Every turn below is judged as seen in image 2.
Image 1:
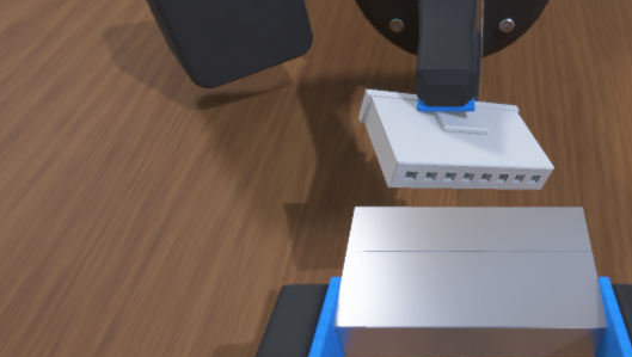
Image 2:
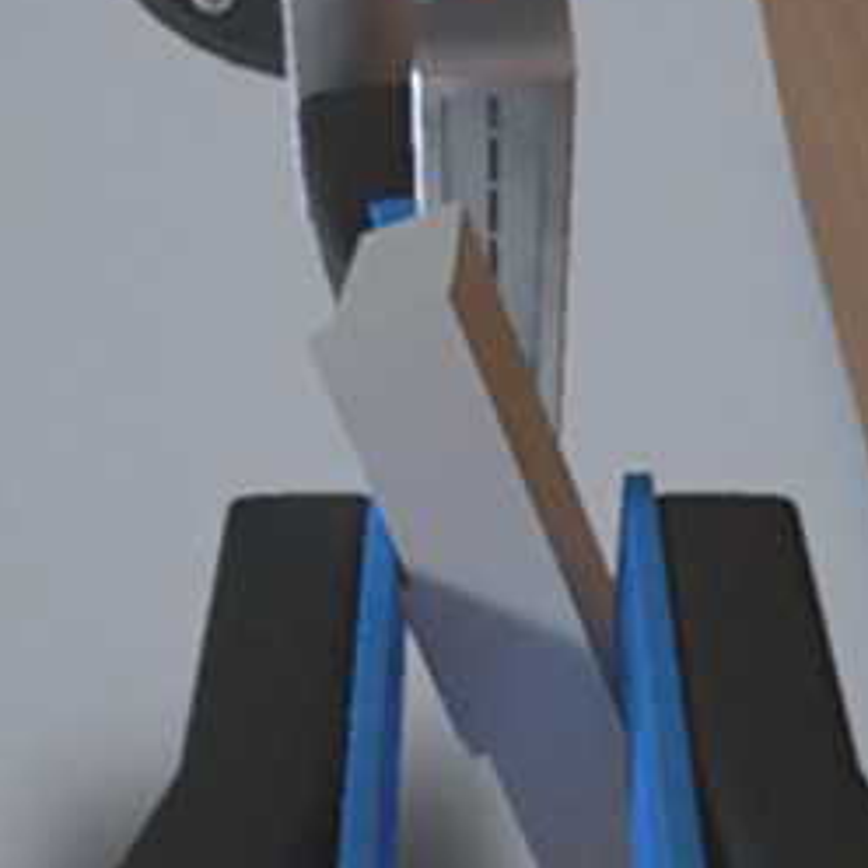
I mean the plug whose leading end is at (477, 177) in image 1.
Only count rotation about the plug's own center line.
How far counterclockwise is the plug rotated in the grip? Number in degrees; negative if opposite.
+21
